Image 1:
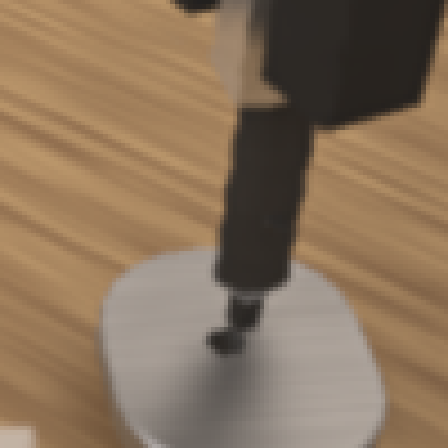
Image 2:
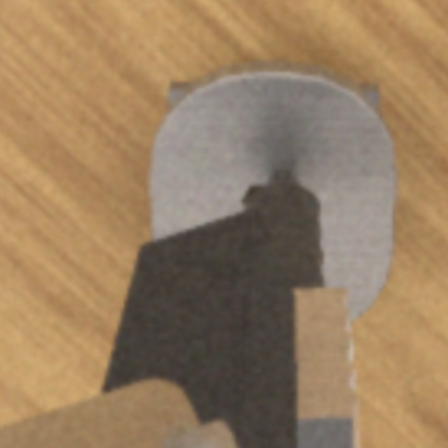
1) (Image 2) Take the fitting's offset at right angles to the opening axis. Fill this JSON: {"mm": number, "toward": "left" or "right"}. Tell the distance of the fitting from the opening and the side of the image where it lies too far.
{"mm": 2.3, "toward": "right"}

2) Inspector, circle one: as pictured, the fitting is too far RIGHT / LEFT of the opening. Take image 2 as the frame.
Right

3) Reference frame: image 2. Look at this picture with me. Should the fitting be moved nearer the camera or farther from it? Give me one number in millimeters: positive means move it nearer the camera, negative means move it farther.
-2.4 mm

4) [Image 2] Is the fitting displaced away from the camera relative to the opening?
No
